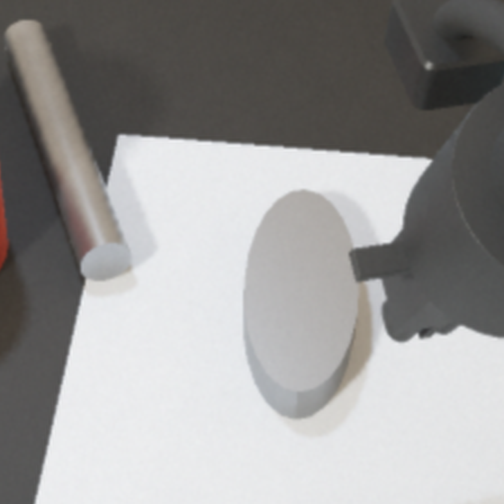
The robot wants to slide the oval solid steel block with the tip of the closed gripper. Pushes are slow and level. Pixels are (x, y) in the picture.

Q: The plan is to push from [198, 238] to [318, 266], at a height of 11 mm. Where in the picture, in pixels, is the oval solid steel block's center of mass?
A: [300, 297]

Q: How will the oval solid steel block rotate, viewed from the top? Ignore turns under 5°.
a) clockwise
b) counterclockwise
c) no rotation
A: a
